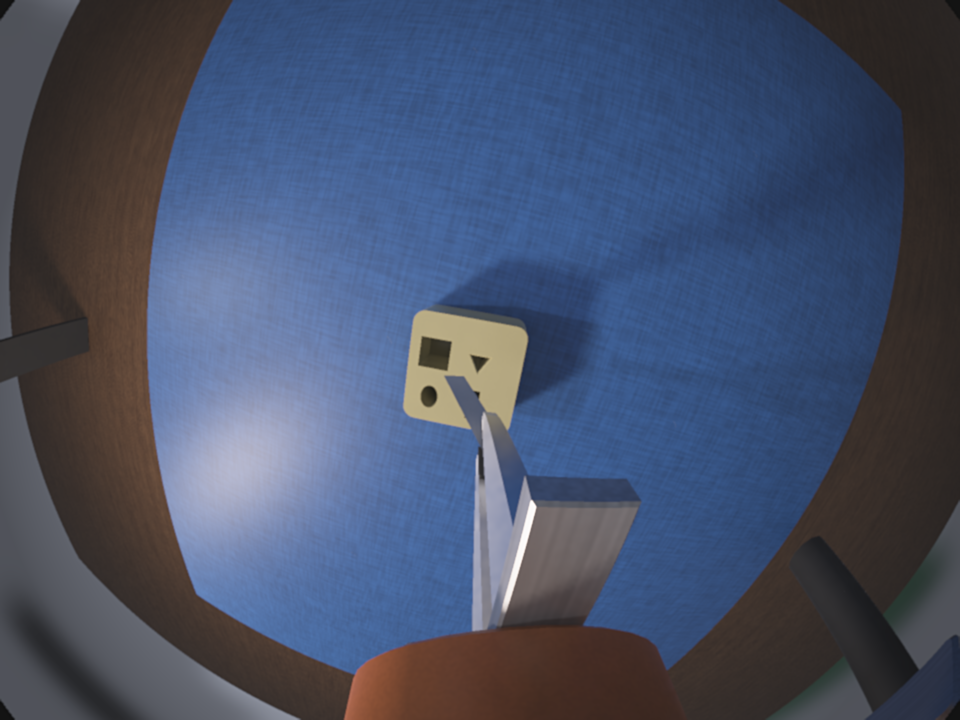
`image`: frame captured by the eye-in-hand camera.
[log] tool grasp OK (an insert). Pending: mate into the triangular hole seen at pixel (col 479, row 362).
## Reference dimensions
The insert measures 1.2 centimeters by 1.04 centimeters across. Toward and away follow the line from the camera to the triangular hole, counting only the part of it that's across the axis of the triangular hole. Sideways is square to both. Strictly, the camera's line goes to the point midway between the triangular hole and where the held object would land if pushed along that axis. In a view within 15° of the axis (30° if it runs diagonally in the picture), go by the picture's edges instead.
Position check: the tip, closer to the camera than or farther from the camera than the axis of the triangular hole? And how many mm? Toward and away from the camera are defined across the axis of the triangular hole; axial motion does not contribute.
7.2 mm farther
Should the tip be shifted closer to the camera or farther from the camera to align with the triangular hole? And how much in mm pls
7.2 mm closer
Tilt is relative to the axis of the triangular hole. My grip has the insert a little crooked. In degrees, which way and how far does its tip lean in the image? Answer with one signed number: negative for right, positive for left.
23°
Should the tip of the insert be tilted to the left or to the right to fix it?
The tip should be tilted to the right.
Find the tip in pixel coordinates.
(453, 381)
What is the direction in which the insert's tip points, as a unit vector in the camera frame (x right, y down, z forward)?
[-0.28, -0.35, 0.89]
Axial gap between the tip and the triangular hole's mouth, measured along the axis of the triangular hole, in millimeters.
Unclear at this size: roughly 32 to 57 mm. A closer look would settle it.
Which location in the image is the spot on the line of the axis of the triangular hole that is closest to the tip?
(474, 377)
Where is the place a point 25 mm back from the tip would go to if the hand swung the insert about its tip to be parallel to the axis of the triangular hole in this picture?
(445, 395)
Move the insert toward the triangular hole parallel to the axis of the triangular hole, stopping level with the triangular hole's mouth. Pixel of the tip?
(461, 365)
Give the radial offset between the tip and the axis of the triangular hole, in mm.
12.5
